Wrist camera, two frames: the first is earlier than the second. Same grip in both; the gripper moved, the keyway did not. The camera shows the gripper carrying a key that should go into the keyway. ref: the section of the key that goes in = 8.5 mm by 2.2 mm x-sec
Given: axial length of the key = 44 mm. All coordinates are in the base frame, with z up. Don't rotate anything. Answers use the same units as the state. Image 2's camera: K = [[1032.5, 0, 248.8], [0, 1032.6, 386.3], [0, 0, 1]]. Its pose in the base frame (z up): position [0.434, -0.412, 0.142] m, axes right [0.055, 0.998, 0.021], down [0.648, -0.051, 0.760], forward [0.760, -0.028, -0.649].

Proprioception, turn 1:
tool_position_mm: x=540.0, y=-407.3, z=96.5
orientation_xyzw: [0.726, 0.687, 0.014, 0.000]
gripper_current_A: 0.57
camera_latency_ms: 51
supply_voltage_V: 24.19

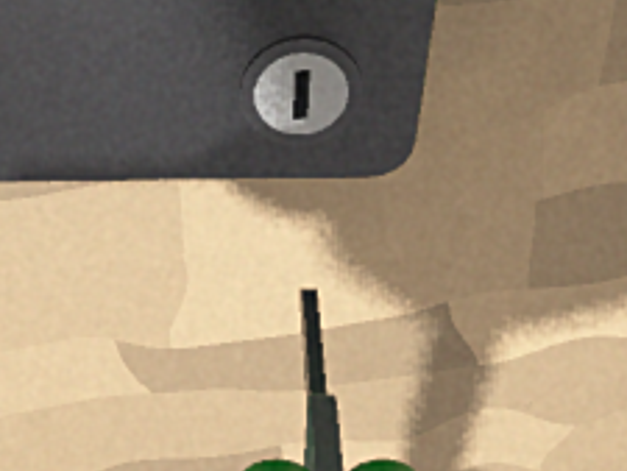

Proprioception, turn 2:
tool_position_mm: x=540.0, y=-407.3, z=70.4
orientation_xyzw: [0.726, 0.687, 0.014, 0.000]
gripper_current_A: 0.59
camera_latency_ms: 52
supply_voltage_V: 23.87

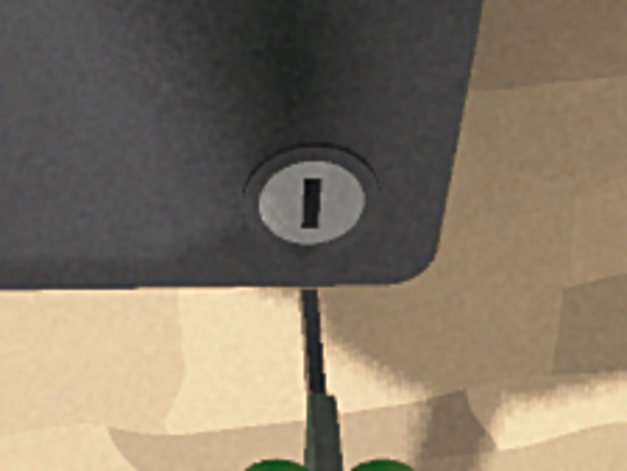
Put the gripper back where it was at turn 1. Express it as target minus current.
x=0.0, y=0.0, z=26.1
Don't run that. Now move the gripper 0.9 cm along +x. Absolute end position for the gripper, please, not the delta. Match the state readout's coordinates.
x=549.0, y=-407.3, z=70.4
